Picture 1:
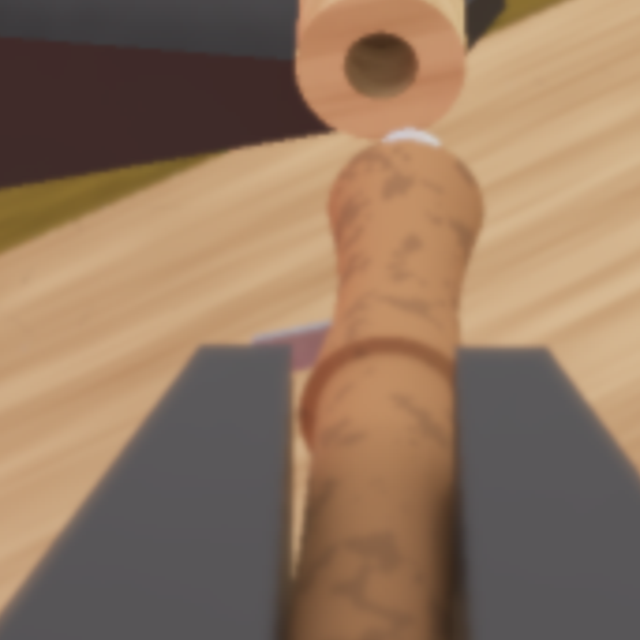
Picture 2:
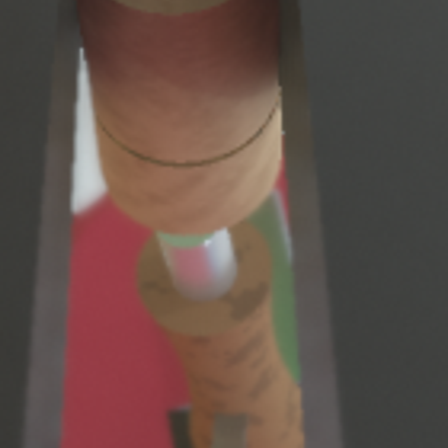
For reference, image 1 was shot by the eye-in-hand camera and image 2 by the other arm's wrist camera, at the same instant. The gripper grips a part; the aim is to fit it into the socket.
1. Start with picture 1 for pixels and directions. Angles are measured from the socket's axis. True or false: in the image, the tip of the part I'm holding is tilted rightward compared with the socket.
True
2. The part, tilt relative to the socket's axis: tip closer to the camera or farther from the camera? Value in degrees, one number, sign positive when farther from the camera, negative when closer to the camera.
6
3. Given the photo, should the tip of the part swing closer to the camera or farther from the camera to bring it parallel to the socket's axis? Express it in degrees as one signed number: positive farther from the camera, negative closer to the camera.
-6
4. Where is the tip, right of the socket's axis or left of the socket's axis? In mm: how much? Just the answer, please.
Right, 2 mm
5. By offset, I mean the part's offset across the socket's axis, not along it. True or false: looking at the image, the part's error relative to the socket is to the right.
True
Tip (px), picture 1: (410, 161)
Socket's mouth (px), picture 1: (381, 66)
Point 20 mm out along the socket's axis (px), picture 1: (380, 233)
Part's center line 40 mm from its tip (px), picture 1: (380, 511)
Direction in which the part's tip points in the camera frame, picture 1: [0.07, -0.40, 0.91]
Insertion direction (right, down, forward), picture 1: [0.03, -0.49, 0.87]
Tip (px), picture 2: (187, 218)
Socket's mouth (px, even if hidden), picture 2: (189, 151)
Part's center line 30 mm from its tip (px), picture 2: (250, 422)
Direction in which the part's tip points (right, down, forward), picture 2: [-0.17, -0.64, -0.75]
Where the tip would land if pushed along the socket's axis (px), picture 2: (180, 125)
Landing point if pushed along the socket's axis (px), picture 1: (408, 68)
